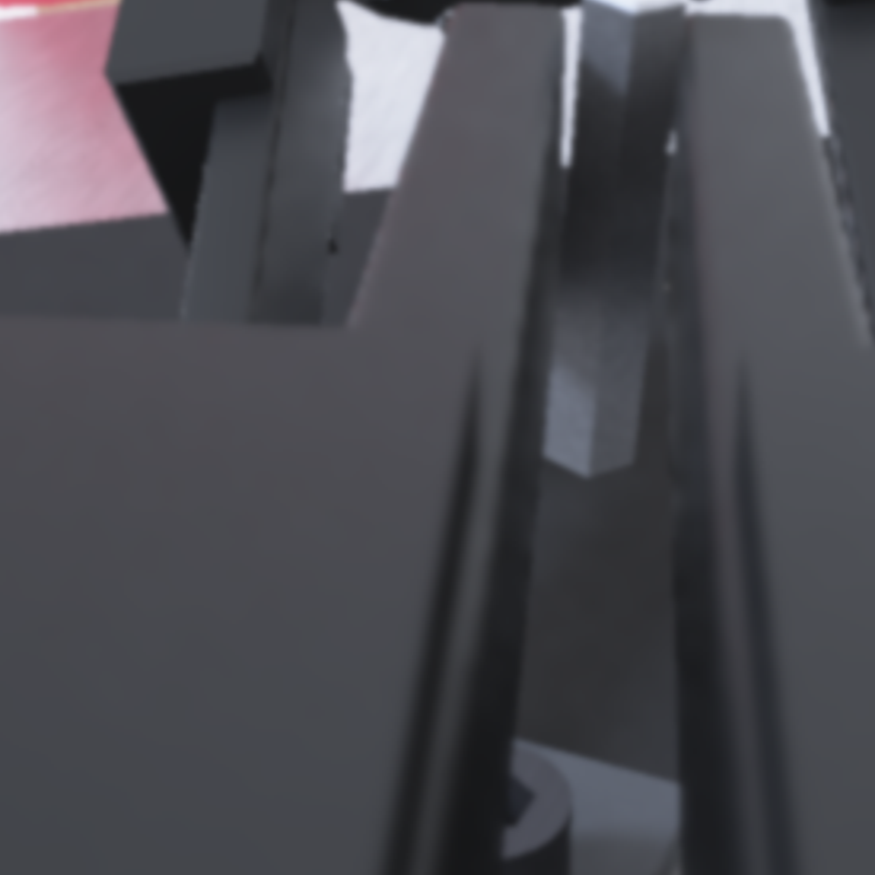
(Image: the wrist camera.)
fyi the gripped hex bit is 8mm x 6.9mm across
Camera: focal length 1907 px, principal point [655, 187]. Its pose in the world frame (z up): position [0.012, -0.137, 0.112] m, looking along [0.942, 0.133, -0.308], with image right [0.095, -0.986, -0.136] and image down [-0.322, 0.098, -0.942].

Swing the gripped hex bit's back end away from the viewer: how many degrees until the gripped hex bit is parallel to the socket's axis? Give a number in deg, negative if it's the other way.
12.2

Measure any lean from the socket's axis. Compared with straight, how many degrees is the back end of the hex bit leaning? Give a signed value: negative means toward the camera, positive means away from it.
-12.2°

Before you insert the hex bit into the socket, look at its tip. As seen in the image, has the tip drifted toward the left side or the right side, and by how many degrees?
The left side, 2.7 degrees

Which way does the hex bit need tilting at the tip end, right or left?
Right

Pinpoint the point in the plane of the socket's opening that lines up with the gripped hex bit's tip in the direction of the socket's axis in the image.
[579, 789]

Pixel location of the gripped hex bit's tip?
[589, 446]

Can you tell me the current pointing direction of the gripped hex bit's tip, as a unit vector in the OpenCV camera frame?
[-0.09, 0.83, 0.56]

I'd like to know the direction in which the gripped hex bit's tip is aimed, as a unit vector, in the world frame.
[0.25, 0.25, -0.94]

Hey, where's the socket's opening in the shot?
[485, 799]

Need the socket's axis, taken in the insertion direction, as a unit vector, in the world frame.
[0.05, 0.18, -0.98]

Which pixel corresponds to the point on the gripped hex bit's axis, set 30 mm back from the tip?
[621, 122]

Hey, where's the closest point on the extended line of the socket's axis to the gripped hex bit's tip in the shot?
[488, 454]

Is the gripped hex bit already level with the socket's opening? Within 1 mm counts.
No

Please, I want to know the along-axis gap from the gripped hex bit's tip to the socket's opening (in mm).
33.0 mm

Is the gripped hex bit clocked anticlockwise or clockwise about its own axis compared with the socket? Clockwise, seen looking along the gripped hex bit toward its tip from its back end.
Anticlockwise

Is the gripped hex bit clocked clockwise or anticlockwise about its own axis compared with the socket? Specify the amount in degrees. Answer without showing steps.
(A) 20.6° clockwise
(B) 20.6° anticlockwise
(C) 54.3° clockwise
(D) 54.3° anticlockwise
B

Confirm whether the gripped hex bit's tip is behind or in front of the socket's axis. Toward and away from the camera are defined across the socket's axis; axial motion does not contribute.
Behind

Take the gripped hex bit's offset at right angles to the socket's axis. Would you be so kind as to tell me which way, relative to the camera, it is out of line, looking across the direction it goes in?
Away from the camera

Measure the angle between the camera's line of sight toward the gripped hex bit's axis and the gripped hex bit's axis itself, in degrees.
48.4°
